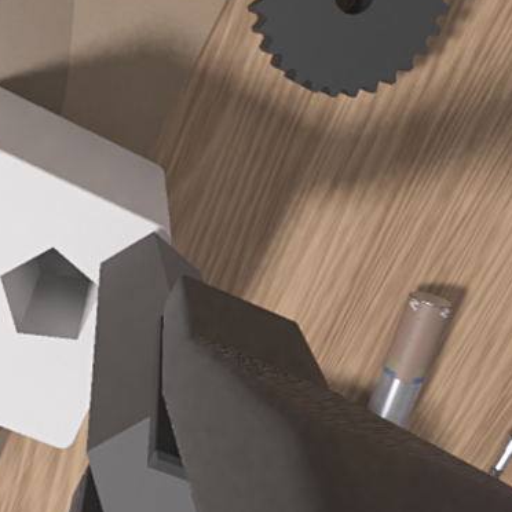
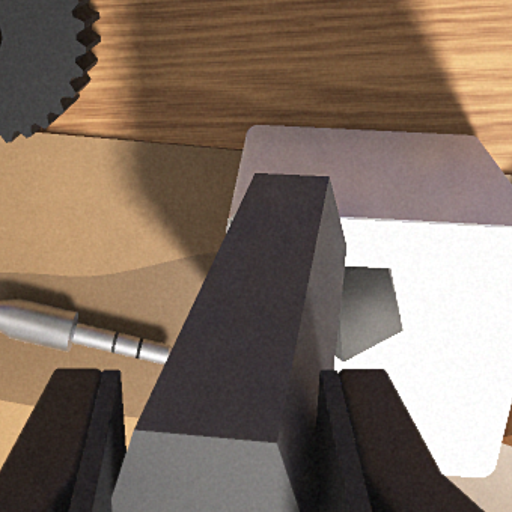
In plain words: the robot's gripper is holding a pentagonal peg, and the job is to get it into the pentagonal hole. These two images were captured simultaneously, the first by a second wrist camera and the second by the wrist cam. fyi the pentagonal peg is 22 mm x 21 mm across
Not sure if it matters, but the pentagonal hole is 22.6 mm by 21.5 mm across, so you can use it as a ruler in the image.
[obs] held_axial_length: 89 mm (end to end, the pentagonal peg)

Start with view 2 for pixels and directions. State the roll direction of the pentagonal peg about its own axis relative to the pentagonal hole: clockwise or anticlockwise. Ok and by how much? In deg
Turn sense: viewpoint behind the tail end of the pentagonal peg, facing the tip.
2° anticlockwise

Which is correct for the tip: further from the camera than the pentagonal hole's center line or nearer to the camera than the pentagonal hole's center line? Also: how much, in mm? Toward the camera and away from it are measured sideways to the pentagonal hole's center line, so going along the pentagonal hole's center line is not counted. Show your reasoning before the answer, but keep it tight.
View 2: tip at [289, 224], pentagonal hole at [349, 310]
View 1: tip at [148, 283], pentagonal hole at [49, 297]
Let g be the gap along the axis, d the offset away from view 2's camera, and s the offset to the right in view 2
s ≈ -10.6 mm
In view 2 it looks -17.7 mm out along the axis: 0.43 g + 0.9 d + 0.06 s = -17.7
In view 1 it looks 19.4 mm across the axis (right is positive): -1.0 d + 0.07 s = 19.4
Solving: g = 2.5 mm, d = -20.1 mm
Answer: 20.1 mm nearer

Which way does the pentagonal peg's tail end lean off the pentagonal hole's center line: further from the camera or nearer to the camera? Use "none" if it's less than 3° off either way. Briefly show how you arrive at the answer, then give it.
If it were straight, the pentagonal peg would be seen about 19° from end-on
It's seen about 19° from end-on
Its tail end leans 19 - 19 = 0°
Answer: none

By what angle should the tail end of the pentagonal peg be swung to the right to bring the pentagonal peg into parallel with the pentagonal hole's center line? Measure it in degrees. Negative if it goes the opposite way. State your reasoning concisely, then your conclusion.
Tip at [289, 224]
50 mm back along its center line: [255, 342]
If it were straight, that would be at [286, 346]
The difference has a component of 30.9 px to the left
At about 7.24 px/mm, that's 30.9 / 7.24 = 4.3 mm
Its tail end leans asin(4.3 / 50) = 5° that way, so its tip points to the right
Answer: 5
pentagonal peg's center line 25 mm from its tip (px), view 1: [154, 317]
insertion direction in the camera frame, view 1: [-0.04, -0.46, 0.89]
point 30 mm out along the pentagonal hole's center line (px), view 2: [358, 385]
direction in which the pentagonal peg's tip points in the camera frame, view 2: [0.16, -0.50, 0.85]
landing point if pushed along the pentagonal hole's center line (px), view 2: [289, 219]
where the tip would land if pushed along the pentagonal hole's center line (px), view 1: [148, 279]

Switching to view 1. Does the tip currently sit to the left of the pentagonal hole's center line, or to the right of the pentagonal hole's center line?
right
